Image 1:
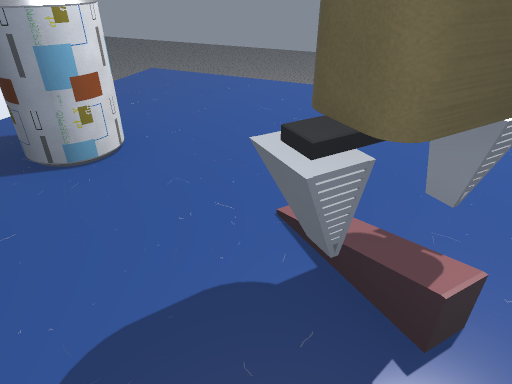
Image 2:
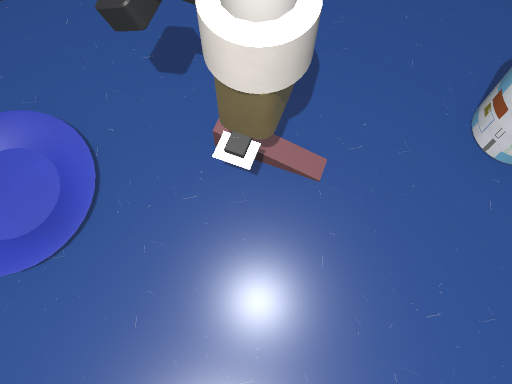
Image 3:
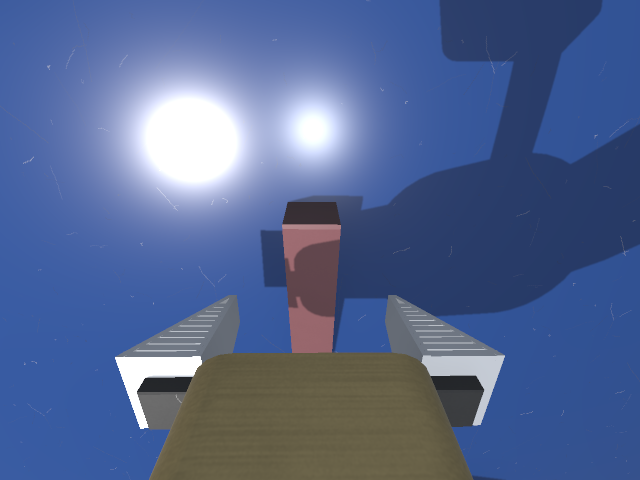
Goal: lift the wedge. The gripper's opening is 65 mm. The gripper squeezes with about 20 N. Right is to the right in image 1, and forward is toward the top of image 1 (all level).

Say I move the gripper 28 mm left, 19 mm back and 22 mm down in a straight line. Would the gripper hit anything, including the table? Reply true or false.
true
